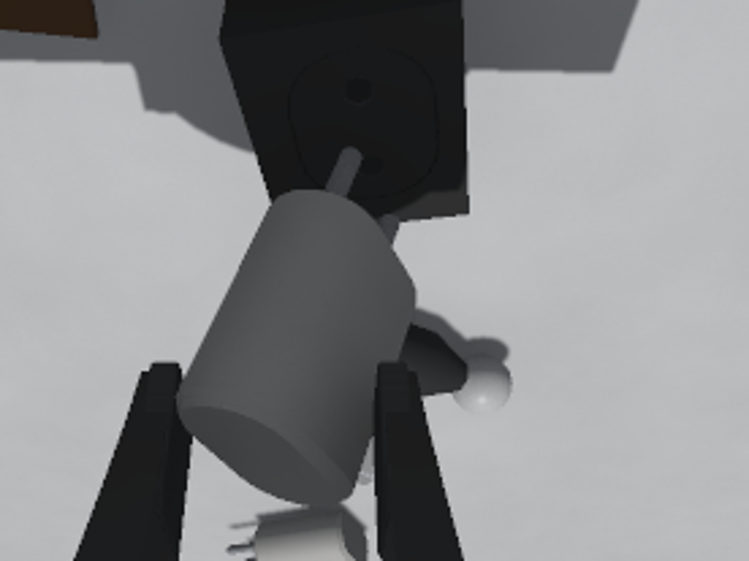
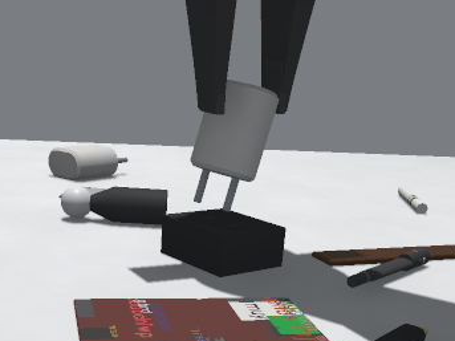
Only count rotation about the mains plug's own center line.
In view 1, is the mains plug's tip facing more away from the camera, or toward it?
away
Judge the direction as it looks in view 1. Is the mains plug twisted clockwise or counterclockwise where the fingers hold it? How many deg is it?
counterclockwise, 30.7°
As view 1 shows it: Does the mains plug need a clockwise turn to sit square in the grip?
yes
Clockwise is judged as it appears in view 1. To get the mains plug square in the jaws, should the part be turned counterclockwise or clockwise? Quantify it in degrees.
clockwise, 30.7°
